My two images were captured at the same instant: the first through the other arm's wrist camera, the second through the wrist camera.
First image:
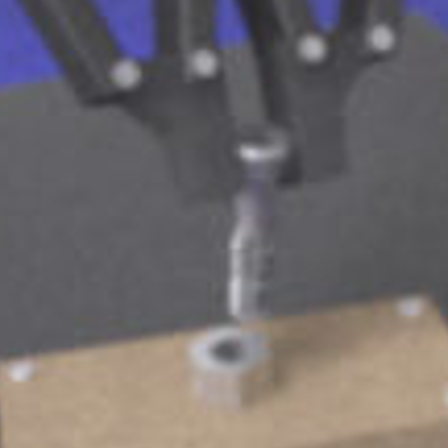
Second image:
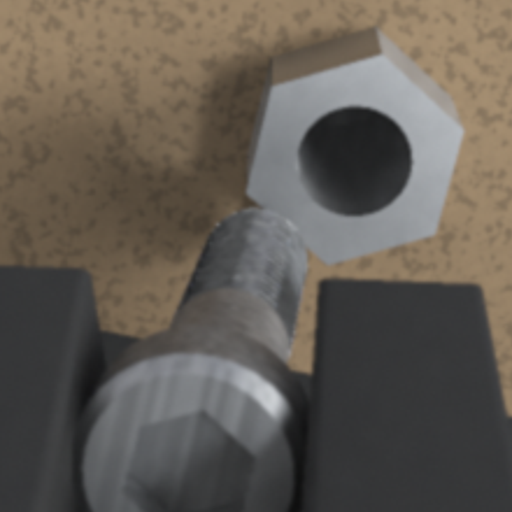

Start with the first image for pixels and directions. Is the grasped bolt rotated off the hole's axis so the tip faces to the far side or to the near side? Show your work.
Tip at (250, 311)
30 mm back along its center line: (257, 187)
If it were straight, that would be at (241, 183)
The difference has a component of 4.0 px to the near side
At about 2.42 px/mm, that's 4.0 / 2.42 = 1.7 mm
Its rear end leans asin(1.7 / 30) = 3° that way, so its tip points to the far side
=> Far side
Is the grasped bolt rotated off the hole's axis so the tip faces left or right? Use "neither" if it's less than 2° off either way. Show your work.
Tip at (250, 311)
30 mm back along its center line: (257, 187)
If it were straight, that would be at (241, 183)
The difference has a component of 15.6 px right
At about 5.1 px/mm, that's 15.6 / 5.1 = 3.1 mm
Its rear end leans asin(3.1 / 30) = 6° that way, so its tip points left
=> Left
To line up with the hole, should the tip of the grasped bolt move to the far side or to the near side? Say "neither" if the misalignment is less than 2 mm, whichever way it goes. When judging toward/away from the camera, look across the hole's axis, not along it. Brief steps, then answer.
The first image: tip at (250, 311), hole at (230, 349)
The second image: tip at (255, 257), hole at (354, 161)
Let g be the gap along the axis, d the offset away from the first image's camera, and s the offset to the right in the first image
s ≈ 4.6 mm
In the first image it looks 7.6 mm out along the axis: 0.82 g + 0.57 d - 0.01 s = 7.6
In the second image it looks 5.9 mm out along the axis: 0.3 g + 0.82 d - 0.49 s = 5.9
Solving: g = 3.2 mm, d = 8.8 mm
=> Near side
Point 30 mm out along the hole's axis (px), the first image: (220, 221)
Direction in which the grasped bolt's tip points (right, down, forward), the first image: [-0.08, 0.86, 0.51]
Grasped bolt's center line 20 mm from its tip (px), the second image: (229, 342)
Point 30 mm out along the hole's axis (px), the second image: (379, 315)
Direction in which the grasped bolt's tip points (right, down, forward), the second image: [0.04, -0.20, 0.98]
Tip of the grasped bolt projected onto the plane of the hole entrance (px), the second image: (255, 243)
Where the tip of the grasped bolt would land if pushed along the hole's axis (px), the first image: (250, 323)
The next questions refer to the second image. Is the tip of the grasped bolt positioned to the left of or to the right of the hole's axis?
Left
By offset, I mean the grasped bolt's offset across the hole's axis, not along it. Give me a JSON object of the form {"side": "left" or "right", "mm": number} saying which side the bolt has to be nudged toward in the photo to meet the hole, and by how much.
{"side": "right", "mm": 7.9}
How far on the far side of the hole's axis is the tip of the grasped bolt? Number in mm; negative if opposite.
6.0
